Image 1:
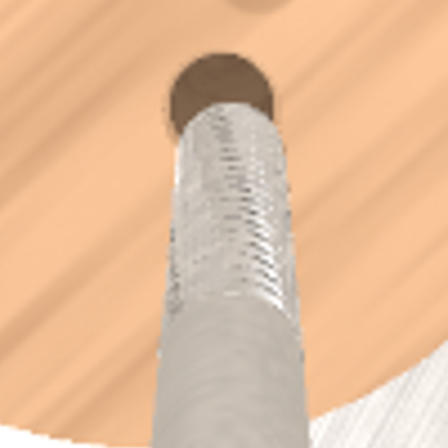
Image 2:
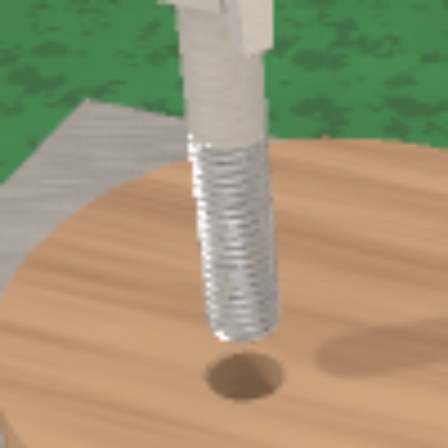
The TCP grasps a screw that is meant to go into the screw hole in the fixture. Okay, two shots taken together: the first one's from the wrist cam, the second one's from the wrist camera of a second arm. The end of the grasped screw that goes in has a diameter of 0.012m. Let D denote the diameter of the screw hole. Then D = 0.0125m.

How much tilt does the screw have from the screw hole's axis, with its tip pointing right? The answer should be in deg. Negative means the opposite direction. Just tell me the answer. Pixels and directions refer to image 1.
0
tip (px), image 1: (231, 155)
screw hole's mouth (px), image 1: (221, 109)
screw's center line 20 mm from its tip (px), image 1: (231, 254)
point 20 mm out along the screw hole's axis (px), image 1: (220, 192)
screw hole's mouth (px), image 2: (246, 372)
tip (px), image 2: (244, 321)
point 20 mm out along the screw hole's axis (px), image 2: (238, 276)
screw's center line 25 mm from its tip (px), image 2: (233, 193)
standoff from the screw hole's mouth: 11.7 mm
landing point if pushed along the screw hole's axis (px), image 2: (249, 376)
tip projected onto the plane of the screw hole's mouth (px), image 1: (231, 109)
